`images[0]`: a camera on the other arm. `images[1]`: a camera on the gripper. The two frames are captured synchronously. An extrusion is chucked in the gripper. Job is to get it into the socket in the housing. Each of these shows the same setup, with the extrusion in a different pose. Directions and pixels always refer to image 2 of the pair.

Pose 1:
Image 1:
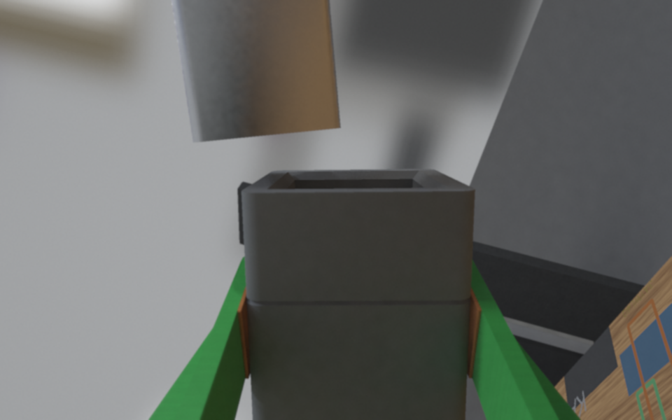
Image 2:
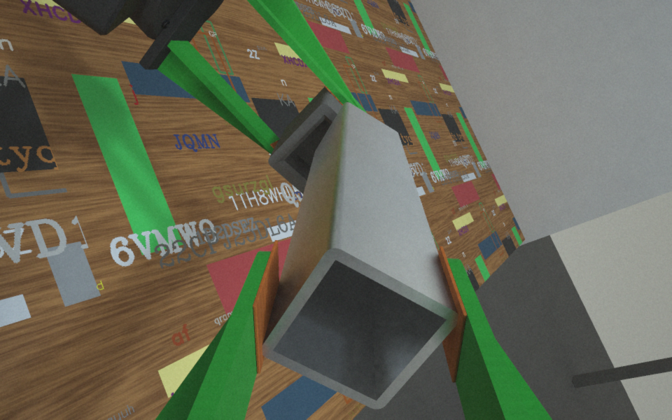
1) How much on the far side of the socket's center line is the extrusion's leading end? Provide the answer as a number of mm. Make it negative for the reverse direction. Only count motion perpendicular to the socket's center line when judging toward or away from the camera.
-16
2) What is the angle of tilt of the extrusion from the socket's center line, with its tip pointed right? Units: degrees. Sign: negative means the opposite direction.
-1
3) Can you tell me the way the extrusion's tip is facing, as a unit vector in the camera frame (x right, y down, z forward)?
[0.04, -0.41, 0.91]
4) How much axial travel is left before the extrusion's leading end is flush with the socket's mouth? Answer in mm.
10 mm

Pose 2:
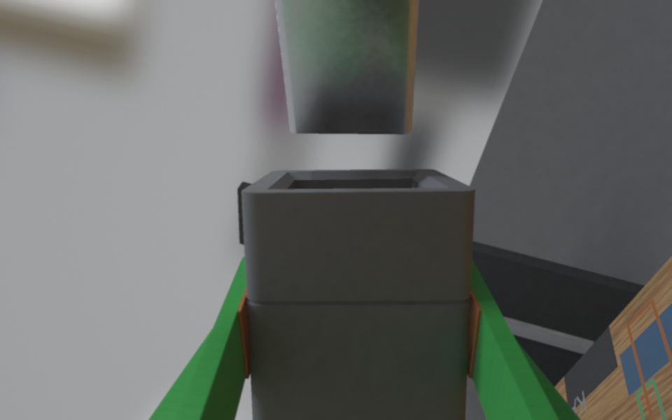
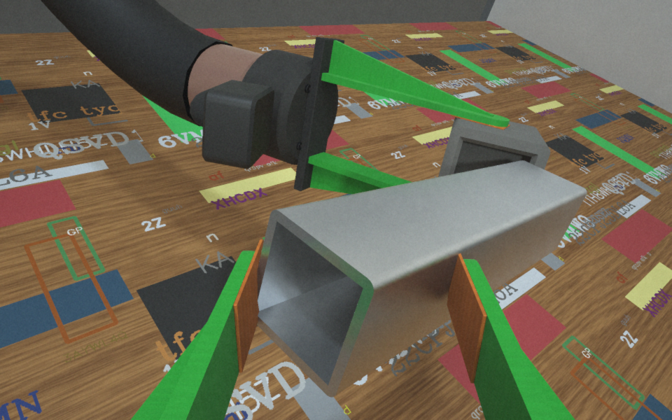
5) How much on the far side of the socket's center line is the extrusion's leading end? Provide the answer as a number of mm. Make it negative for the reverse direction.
+10
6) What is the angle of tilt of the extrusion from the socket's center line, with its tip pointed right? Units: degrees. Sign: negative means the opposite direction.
+23
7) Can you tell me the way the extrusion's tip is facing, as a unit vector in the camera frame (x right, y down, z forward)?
[0.67, -0.15, 0.73]
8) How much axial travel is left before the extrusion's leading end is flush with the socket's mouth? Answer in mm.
17 mm

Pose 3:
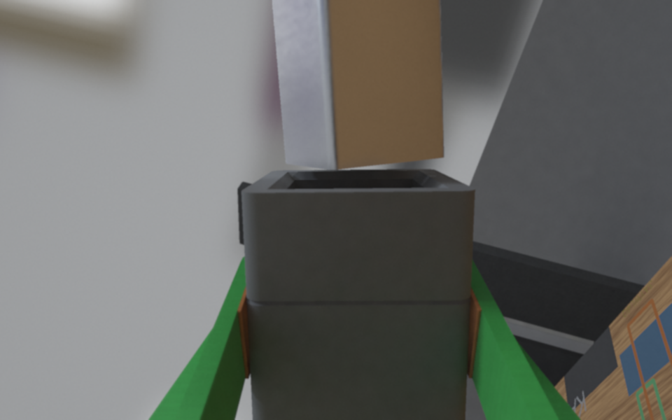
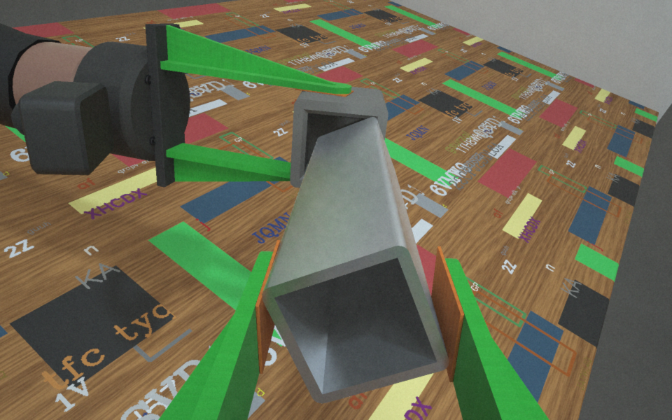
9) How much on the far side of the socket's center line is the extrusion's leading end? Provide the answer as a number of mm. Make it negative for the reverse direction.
+2
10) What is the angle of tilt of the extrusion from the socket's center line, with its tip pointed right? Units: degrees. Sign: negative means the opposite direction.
0
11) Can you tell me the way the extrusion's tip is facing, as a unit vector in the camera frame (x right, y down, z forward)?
[0.04, -0.36, 0.93]
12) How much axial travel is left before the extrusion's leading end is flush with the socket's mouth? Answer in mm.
3 mm

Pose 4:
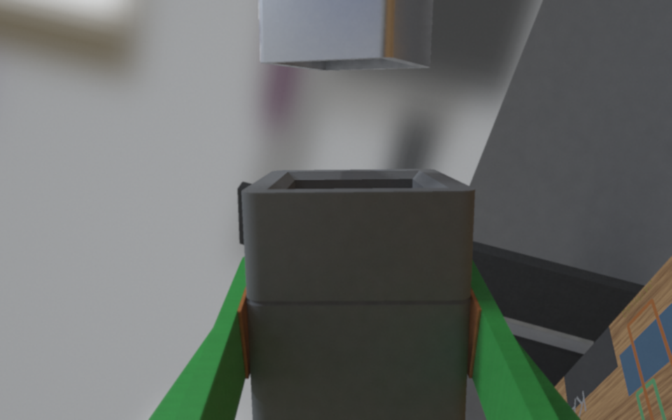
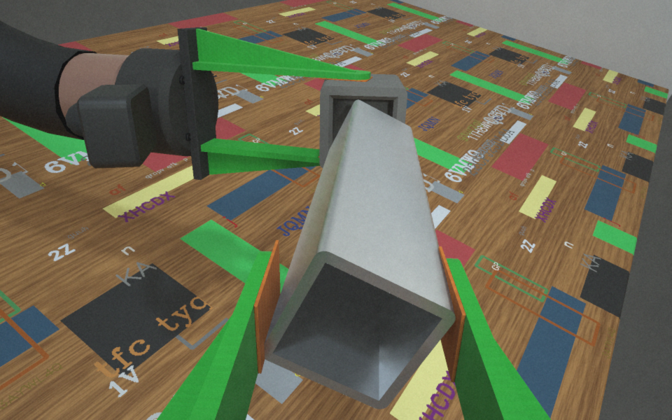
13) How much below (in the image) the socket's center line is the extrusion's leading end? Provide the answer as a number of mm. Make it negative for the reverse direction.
-1
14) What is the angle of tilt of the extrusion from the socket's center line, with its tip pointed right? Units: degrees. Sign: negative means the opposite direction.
+3
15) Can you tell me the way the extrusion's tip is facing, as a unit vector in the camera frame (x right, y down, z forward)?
[0.09, -0.42, 0.91]
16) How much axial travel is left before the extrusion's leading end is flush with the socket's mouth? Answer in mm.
25 mm

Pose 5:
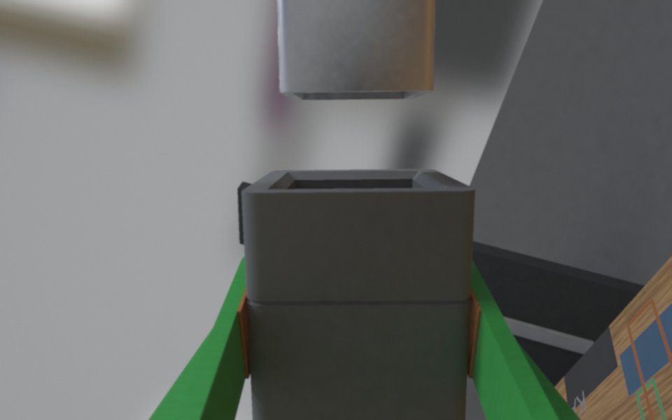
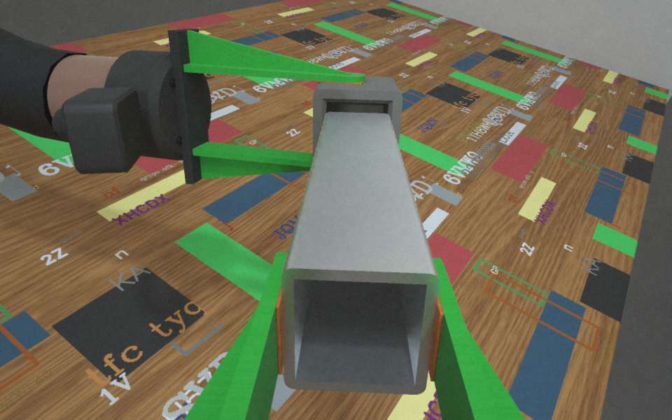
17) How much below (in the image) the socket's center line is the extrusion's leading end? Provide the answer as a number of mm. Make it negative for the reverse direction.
0
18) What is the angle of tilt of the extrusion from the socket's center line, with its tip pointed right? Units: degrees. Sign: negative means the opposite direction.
0
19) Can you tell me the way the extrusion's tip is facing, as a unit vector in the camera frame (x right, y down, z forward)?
[0.04, -0.41, 0.91]
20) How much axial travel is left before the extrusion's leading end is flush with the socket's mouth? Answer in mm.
18 mm

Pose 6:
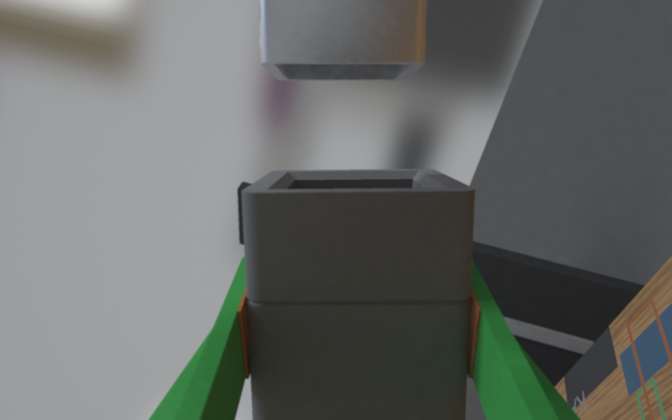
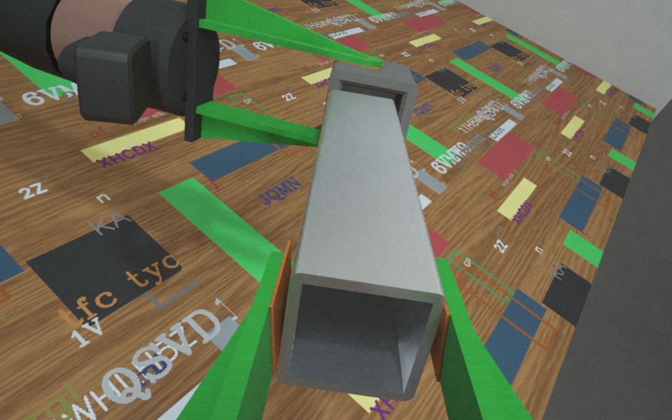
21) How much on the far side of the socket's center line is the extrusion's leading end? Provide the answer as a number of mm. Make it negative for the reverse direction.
-4
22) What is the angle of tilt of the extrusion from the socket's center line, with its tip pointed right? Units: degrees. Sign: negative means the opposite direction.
-1
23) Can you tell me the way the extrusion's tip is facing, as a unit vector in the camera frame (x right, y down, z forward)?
[0.04, -0.47, 0.88]
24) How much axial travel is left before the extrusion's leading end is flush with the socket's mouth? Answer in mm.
23 mm
